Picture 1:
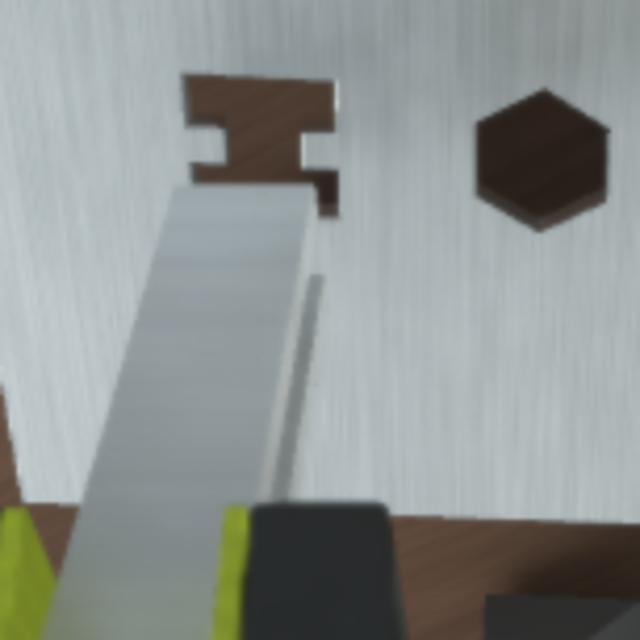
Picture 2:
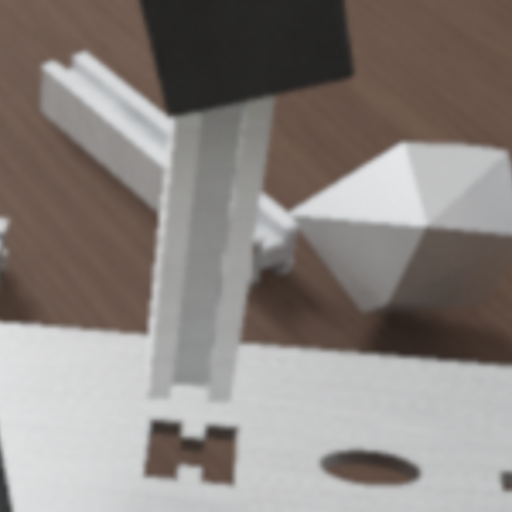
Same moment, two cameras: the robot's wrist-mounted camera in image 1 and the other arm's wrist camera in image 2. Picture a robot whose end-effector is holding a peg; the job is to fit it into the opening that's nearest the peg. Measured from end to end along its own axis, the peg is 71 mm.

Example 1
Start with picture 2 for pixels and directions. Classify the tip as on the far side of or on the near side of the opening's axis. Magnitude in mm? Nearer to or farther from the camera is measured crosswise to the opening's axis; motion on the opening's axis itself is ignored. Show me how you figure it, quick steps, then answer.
Picture 2: tip at (188, 378), opening at (192, 450)
Picture 1: tip at (254, 244), opening at (263, 149)
Let g be the gap along the axis, d the offset away from picture 2's camera, and s the offset to the right in picture 2
s ≈ -1.6 mm
In picture 2 it looks 8.8 mm out along the axis: 0.75 g + 0.66 d = 8.8
In picture 1 it looks 0.9 mm across the axis (right is positive): -0.97 d - 0.25 s = 0.9
Solving: g = 12.2 mm, d = -0.5 mm
=> 0.5 mm to the near side

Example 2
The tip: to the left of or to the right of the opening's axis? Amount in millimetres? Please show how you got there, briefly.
Tip at (188, 378), opening at (192, 450)
Gap along the axis ≈ 12.2 mm
Pushed straight in, it lands at (179, 452)
Its miss has a component of 12.6 px left
Scale that way ≈ 7.82 px/mm
Offset = 12.6 / 7.82 = 1.6 mm
=> 1.6 mm left

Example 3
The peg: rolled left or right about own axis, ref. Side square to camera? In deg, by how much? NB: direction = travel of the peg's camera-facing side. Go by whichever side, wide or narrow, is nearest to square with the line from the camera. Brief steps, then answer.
Across its tip, its midline runs from (152, 377) to (223, 380)
Square to the camera, that would run from (152, 375) to (223, 382)
So it's rolled about 4° right
=> 4 deg right

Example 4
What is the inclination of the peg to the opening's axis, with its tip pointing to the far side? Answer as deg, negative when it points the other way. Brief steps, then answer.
Tip at (188, 378)
30 mm back along its center line: (213, 168)
If it were straight, that would be at (213, 168)
The difference has a component of 0.0 px to the far side
At about 4.91 px/mm, that's 0.0 / 4.91 = 0.0 mm
Its back end leans asin(0.0 / 30) = 0° that way
=> 0

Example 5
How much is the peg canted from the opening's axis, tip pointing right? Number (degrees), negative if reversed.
0
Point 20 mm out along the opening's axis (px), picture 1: (233, 276)
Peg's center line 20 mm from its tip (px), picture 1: (222, 389)
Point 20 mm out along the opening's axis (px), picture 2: (207, 326)
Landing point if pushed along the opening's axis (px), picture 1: (270, 168)
